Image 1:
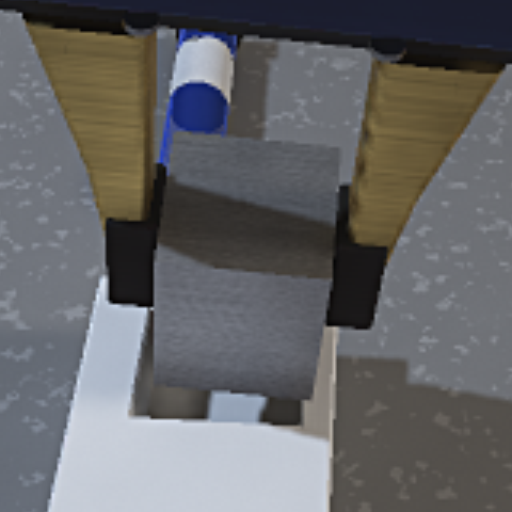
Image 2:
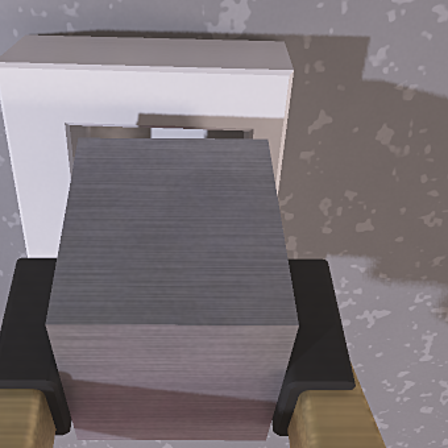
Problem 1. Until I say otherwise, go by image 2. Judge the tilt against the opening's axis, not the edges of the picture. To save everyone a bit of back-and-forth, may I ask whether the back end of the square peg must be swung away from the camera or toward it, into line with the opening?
Toward
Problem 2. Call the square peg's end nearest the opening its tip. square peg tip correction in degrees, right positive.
6
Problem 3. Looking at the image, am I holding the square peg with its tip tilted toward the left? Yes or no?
Yes
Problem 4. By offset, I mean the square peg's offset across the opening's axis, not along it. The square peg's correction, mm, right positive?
-2.4 mm
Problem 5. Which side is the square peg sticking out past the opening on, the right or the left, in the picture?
right
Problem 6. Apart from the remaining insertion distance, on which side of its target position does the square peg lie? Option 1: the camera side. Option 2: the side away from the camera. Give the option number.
1
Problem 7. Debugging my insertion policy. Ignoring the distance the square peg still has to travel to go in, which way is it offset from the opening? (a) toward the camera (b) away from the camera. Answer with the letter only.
a
